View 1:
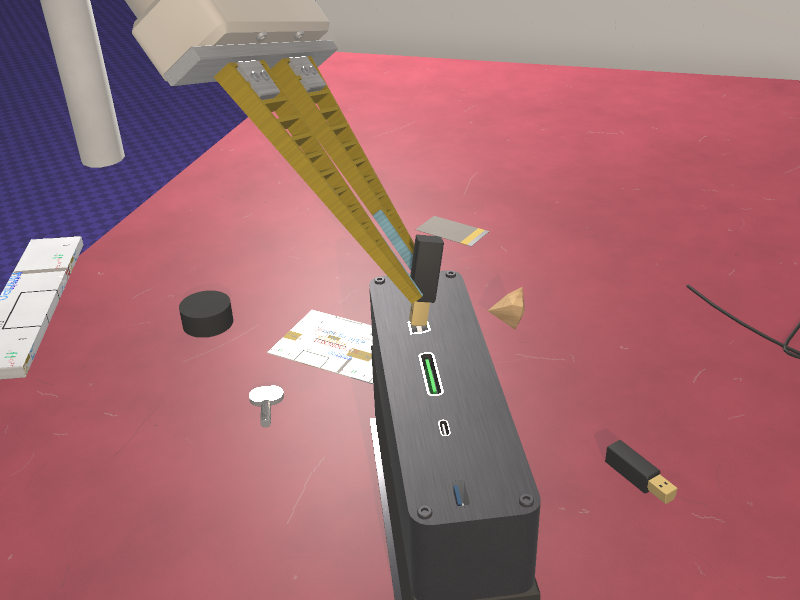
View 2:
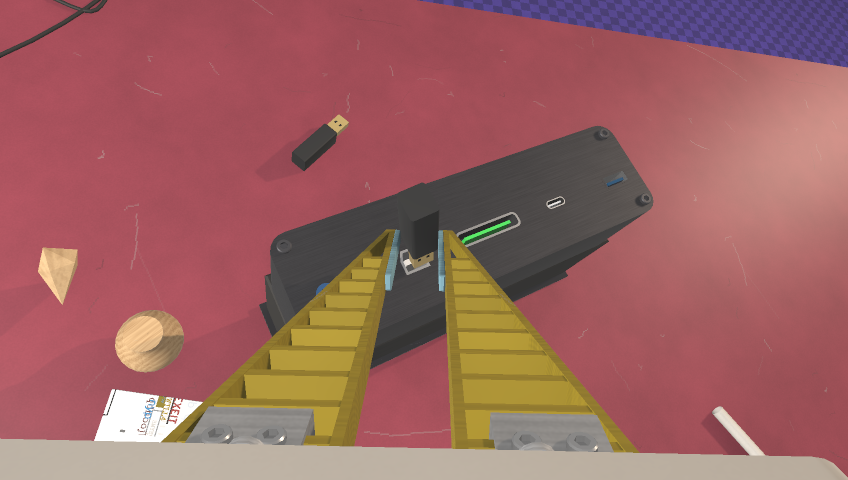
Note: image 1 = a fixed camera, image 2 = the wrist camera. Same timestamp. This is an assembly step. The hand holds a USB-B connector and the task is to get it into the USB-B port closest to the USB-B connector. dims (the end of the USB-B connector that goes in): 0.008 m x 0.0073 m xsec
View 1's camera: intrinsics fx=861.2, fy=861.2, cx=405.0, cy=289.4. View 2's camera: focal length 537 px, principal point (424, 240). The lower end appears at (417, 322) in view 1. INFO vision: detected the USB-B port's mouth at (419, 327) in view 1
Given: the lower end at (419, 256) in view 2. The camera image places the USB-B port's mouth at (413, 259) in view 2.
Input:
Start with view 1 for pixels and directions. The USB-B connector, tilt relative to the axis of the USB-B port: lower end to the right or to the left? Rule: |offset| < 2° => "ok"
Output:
left
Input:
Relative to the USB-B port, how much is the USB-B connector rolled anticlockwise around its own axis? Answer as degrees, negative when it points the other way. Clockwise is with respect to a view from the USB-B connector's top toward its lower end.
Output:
-1
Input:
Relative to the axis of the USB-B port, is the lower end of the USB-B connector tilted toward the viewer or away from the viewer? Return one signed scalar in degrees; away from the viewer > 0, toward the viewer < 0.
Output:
-12
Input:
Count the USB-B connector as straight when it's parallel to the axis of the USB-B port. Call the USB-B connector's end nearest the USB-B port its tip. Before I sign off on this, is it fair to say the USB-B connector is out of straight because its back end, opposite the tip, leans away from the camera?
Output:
Yes
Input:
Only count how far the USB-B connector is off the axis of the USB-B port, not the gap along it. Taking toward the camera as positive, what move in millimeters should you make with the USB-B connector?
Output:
-1.5 mm
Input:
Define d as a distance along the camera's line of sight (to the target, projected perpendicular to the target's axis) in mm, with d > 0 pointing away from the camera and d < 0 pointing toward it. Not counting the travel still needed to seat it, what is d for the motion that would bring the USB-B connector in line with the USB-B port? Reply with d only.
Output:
1.5
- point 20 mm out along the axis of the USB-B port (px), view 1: (418, 290)
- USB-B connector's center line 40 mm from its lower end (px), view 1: (429, 239)
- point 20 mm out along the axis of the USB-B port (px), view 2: (426, 239)
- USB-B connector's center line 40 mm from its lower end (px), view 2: (417, 202)
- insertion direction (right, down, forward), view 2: [-0.24, 0.37, 0.90]
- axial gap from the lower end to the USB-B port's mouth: 3.5 mm
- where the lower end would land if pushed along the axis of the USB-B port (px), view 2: (417, 259)
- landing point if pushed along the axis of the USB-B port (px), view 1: (418, 329)
